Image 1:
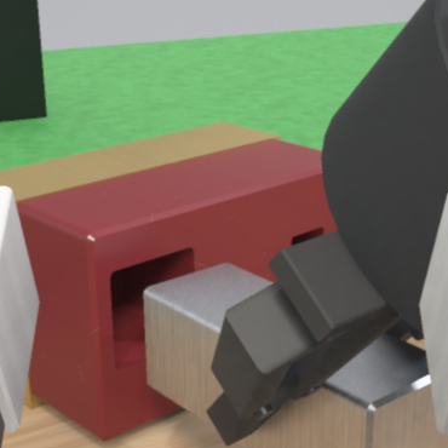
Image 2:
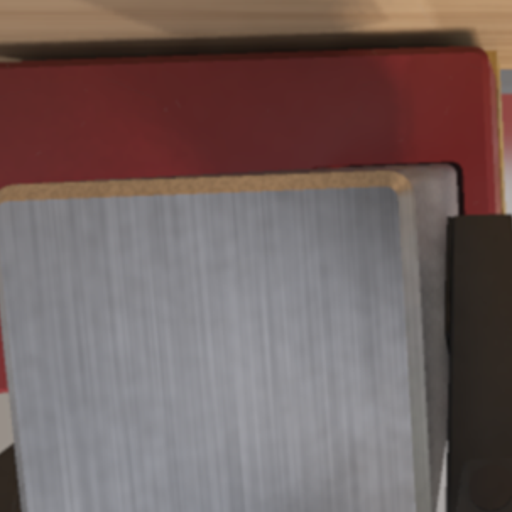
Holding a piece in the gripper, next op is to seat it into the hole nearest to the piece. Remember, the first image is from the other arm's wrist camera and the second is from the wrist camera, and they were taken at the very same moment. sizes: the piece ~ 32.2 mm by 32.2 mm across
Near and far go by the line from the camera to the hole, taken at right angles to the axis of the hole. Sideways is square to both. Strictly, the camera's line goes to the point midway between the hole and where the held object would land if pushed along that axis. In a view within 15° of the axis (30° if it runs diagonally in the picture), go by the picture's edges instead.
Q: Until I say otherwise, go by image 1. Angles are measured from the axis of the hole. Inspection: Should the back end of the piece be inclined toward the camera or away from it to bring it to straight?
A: The back end should be inclined 1.8° away from the camera.
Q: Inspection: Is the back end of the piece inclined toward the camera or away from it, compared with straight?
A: The back end is inclined 1.8° toward the camera.
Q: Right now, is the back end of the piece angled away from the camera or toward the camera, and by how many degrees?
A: Toward the camera, 1.8 degrees
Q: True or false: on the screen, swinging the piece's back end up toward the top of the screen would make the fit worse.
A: False
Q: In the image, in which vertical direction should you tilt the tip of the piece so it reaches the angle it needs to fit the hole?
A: Down
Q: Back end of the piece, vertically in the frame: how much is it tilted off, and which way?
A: 1.9°, down
